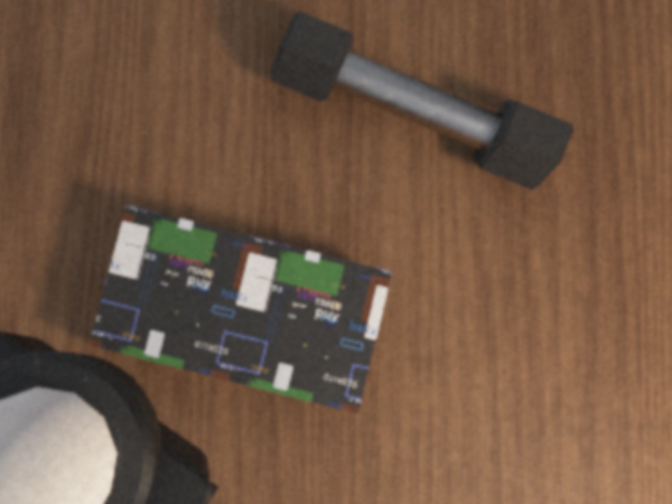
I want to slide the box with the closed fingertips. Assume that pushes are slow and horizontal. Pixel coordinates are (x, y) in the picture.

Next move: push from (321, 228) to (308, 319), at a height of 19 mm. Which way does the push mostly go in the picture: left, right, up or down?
down

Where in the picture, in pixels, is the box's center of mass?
(238, 310)

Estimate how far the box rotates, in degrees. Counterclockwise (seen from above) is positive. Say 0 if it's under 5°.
-24
